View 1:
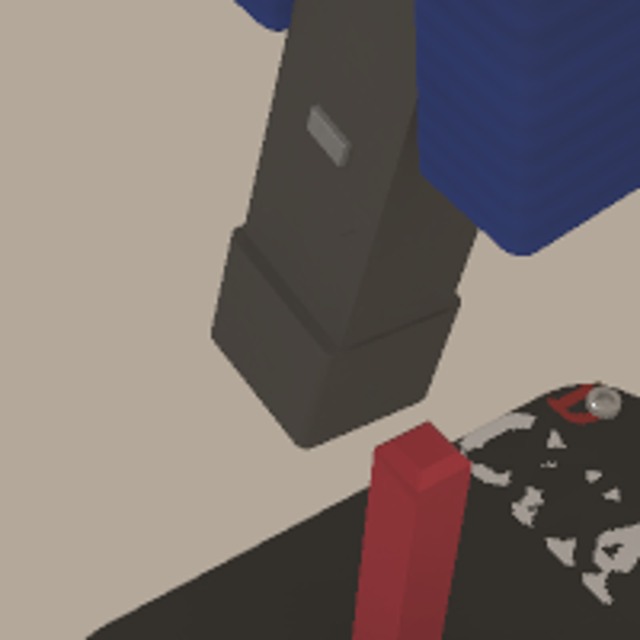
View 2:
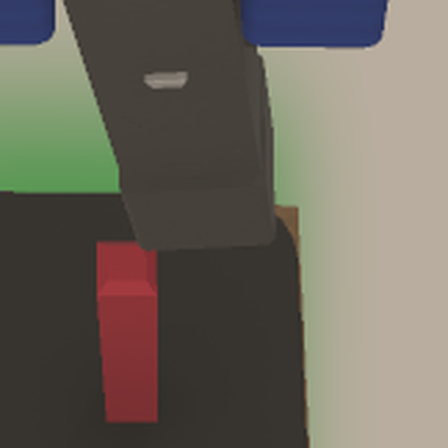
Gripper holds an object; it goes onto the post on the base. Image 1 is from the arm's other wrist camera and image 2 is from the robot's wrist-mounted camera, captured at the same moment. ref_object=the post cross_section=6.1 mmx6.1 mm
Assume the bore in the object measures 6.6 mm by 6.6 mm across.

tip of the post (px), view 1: [424, 446]
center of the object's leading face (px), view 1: [319, 367]
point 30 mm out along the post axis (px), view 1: [467, 157]
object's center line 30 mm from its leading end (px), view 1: [402, 83]
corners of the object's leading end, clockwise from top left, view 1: [204, 333], [336, 284], [430, 399], [301, 455]
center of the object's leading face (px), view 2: [206, 186]
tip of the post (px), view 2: [126, 263]
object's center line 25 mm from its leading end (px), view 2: [171, 36]
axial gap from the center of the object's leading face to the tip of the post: 5.4 mm
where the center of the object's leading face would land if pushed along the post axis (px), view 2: [204, 216]
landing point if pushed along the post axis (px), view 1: [315, 413]

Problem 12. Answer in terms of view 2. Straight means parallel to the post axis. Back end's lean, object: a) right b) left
b

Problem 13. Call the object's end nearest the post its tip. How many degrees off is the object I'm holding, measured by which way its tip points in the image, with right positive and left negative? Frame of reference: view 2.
8°

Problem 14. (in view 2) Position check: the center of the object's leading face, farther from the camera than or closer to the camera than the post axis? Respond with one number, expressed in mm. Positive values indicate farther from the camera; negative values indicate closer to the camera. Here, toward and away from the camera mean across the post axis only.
5.7

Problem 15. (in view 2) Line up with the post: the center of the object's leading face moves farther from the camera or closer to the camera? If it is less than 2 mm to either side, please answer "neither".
closer

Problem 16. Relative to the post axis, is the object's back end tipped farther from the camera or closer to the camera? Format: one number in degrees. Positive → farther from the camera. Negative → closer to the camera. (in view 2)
-4

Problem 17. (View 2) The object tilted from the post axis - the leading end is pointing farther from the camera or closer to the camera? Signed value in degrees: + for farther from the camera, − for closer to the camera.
4

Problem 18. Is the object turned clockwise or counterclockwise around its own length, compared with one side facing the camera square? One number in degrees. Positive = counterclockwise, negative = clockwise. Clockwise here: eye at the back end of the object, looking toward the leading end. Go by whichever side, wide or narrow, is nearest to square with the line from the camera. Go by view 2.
-12

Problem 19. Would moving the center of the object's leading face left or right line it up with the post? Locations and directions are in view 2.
left

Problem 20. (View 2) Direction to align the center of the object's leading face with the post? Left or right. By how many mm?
left, 8.0 mm

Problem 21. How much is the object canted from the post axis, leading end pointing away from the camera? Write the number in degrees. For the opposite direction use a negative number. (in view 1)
4
